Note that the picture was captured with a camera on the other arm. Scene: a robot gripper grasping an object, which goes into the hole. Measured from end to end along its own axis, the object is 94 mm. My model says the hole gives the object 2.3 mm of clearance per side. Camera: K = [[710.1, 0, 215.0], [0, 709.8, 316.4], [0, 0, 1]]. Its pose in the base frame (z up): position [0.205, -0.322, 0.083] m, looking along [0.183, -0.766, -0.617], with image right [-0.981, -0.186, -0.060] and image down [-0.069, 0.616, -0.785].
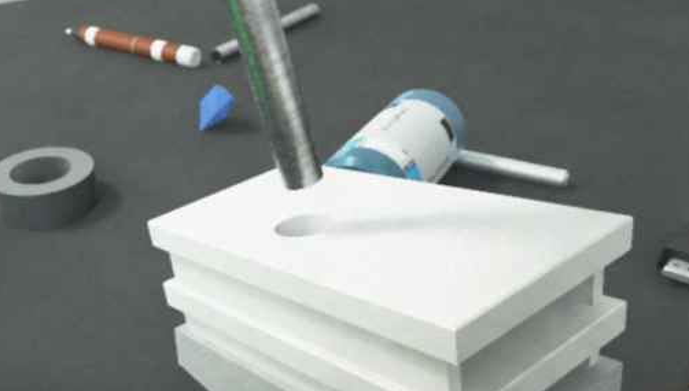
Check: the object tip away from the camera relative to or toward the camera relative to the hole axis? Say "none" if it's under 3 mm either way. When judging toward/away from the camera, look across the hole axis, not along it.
toward
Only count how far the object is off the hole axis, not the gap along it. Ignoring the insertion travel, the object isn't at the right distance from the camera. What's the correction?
Move it farther from the camera.
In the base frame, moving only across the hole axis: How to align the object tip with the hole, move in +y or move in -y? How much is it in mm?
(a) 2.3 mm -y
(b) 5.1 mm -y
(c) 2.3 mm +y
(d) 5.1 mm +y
b
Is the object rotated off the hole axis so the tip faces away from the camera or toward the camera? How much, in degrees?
away, 7 degrees
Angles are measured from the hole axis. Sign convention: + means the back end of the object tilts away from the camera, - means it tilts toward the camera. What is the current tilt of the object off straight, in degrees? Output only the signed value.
-7
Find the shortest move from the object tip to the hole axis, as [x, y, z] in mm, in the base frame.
[1.9, -5.1, -1.1]
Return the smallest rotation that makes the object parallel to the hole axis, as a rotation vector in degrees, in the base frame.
[8, -6, -2]
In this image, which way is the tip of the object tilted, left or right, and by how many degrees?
Right, 8 degrees
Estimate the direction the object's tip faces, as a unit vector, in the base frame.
[-0.28, 0.02, -0.96]
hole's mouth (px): (303, 225)
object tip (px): (303, 179)
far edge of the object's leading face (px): (301, 171)
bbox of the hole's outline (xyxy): [273, 213, 334, 237]
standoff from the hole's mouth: 11.4 mm
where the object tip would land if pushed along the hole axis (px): (311, 233)
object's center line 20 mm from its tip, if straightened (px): (288, 75)
